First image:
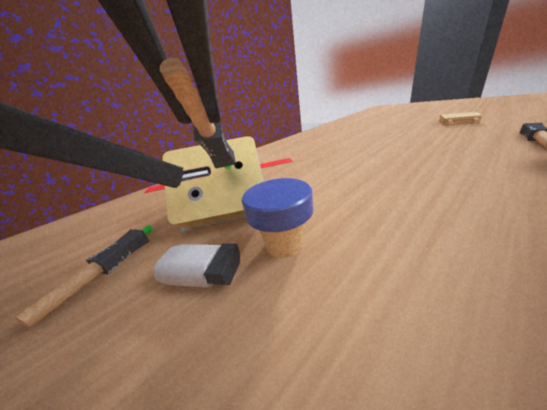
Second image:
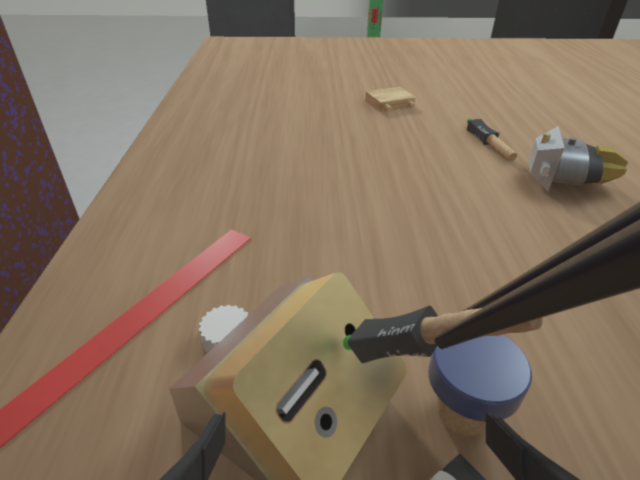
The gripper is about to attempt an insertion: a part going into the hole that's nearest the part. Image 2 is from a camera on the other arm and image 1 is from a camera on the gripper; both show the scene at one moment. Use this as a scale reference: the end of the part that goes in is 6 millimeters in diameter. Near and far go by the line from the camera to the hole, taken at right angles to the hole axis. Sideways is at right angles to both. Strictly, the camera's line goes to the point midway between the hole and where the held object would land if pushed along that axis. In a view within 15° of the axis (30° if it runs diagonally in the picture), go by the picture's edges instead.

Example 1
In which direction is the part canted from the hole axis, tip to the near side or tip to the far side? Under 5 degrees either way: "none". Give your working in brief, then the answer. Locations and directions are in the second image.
Tip at (348, 343)
50 mm back along its center line: (444, 328)
If it were straight, that would be at (448, 326)
The difference has a component of 3.5 px to the near side
At about 1.83 px/mm, that's 3.5 / 1.83 = 1.9 mm
Its rear end leans asin(1.9 / 50) = 2° that way, so its tip points to the far side
=> none

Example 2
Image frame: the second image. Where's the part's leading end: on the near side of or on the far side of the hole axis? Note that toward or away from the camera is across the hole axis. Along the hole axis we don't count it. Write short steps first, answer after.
The second image: tip at (348, 343), hole at (350, 331)
The first image: tip at (227, 165), hole at (238, 165)
Let g be the gap along the axis, d the offset away from the second image's camera, and s the offset downward in the second image
s ≈ 4.8 mm
In the second image it looks -1.9 mm out along the axis: 0.68 g + 0.74 d - 0.01 s = -1.9
In the first image it looks 2.0 mm out along the axis: 0.46 g - 0.59 d - 0.66 s = 2.0
Solving: g = 3.7 mm, d = -5.9 mm
=> near side

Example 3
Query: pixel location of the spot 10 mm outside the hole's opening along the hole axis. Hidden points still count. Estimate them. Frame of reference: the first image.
(236, 158)

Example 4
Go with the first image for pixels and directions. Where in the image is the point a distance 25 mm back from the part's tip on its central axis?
(217, 148)

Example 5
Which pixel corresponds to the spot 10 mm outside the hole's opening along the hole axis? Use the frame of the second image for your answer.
(366, 327)

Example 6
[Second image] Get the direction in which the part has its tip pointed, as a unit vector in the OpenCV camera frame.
[-0.59, 0.27, 0.76]

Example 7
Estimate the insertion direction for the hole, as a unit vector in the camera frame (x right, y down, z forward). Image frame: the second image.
[-0.61, 0.28, 0.74]

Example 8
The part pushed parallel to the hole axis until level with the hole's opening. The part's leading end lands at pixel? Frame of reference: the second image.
(342, 344)

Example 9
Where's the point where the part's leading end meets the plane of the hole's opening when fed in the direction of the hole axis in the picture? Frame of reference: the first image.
(229, 168)

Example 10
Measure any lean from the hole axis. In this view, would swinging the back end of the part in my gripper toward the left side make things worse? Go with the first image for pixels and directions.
Yes

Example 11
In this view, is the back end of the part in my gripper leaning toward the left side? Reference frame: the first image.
Yes
